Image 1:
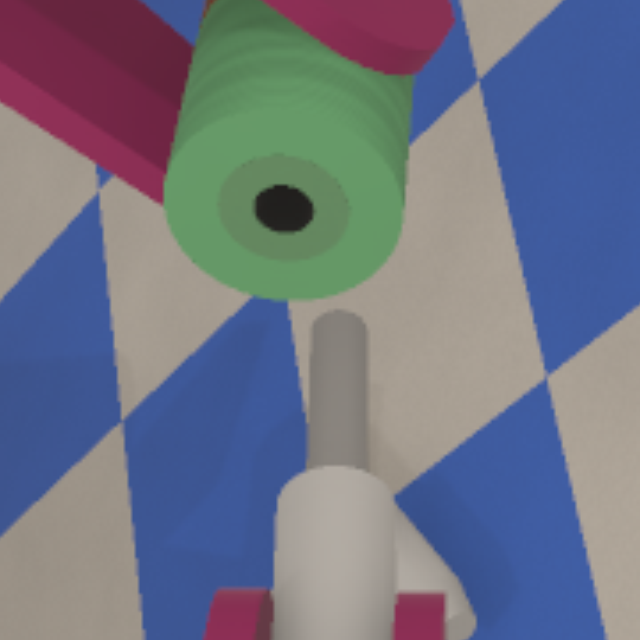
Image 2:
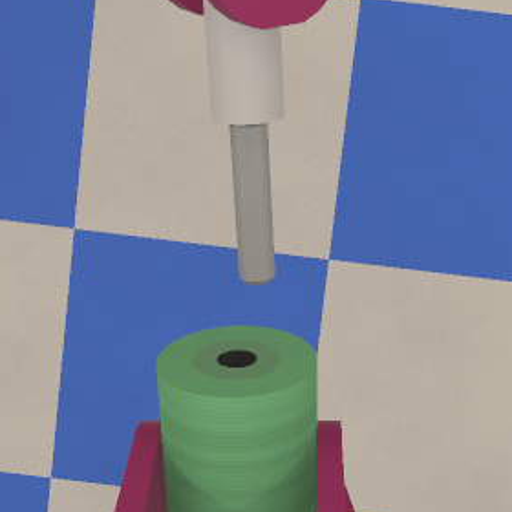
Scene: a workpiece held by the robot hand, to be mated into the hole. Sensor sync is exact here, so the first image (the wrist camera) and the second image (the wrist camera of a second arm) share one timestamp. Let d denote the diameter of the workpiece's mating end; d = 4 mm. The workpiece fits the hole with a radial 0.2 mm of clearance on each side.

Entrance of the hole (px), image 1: (283, 209)
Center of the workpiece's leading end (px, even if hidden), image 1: (339, 325)
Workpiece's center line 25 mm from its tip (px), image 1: (334, 588)
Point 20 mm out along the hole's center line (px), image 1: (255, 398)
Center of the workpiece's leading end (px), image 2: (257, 280)
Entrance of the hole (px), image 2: (237, 359)
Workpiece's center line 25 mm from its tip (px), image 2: (244, 48)
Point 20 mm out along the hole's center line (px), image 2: (230, 179)
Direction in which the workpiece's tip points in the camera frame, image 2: [0.03, 0.93, 0.38]
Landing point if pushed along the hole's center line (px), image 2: (259, 333)
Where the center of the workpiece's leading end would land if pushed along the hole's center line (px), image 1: (345, 268)
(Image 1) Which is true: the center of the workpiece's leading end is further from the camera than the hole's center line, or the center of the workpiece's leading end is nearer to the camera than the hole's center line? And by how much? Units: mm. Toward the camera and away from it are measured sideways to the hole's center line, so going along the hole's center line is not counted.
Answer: Further, 5 mm
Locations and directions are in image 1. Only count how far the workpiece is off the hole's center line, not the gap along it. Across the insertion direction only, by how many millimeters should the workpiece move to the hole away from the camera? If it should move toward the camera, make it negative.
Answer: -5 mm
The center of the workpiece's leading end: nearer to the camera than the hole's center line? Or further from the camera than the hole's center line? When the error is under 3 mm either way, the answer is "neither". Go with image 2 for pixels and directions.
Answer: Further
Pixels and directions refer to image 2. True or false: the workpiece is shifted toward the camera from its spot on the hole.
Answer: False
